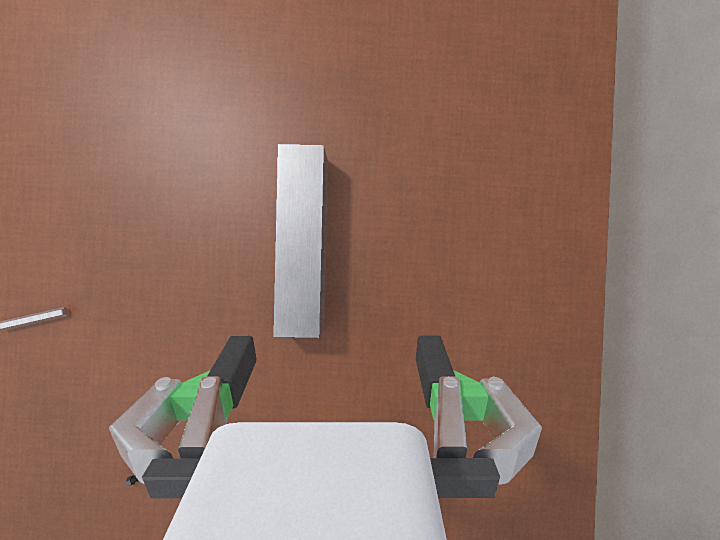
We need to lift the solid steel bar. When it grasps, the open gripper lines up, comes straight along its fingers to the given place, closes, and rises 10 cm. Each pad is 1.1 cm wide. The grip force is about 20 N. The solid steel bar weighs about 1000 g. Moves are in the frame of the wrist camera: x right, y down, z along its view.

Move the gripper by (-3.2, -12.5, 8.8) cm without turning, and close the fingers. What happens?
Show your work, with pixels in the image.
Open fingertips: (247, 133) and (346, 133)
Their height above the table: 3.8 cm
Way in: clear.
Between the pads: nothing. They close 0.9 cm to the side of it.
Answer: The fingers miss it, and close on air.

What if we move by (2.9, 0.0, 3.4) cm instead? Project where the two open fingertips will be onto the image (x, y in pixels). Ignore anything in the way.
(331, 333) and (460, 333)

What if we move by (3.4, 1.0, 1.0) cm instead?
(339, 365) and (489, 365)
